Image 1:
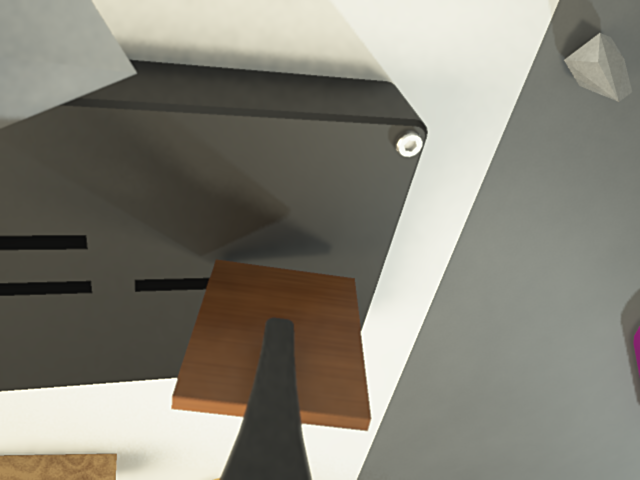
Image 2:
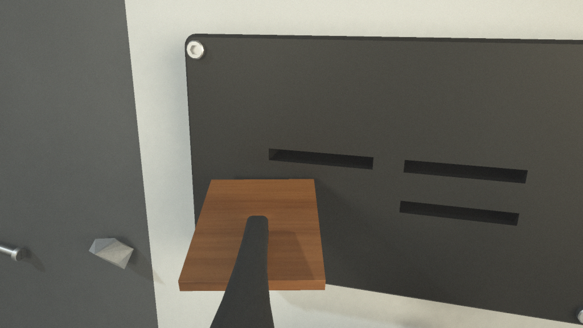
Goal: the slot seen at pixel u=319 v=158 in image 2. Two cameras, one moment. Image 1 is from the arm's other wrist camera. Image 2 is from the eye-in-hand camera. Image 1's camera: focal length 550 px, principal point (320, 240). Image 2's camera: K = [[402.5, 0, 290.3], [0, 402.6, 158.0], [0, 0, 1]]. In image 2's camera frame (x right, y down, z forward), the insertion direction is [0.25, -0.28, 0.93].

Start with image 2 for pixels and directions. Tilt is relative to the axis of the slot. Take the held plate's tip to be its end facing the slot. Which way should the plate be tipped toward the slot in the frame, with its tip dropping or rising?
dropping

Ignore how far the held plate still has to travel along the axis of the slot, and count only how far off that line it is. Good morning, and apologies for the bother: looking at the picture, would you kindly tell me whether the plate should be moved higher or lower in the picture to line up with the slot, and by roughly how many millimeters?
Higher, by 8.6 mm

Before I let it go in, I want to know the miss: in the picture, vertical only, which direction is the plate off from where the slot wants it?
Down

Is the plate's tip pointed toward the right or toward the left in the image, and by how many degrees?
Toward the left, 14°

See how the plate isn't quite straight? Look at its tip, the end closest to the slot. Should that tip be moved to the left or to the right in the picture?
Right

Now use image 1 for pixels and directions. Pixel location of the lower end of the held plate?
(285, 273)

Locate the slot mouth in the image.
(207, 283)

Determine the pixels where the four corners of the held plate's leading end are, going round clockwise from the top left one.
(215, 258), (354, 277), (352, 288), (214, 270)

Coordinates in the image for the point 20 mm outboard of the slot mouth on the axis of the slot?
(214, 340)

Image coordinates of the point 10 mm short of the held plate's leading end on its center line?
(283, 295)

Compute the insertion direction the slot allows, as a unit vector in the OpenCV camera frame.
[-0.23, -0.64, 0.74]

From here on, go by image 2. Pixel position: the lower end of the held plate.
(262, 183)

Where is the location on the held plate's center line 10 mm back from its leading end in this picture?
(261, 198)

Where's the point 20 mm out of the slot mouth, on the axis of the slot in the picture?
(307, 176)

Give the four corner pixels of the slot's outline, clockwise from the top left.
(268, 148), (373, 157), (372, 169), (268, 160)

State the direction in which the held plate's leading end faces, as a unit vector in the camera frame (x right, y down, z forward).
[-0.01, -0.46, 0.89]

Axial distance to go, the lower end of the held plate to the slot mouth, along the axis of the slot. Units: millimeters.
6.5 mm

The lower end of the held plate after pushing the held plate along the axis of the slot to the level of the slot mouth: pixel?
(268, 177)

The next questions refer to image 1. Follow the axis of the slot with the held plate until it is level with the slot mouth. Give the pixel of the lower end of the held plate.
(280, 257)

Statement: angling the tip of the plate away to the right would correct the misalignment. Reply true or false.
false
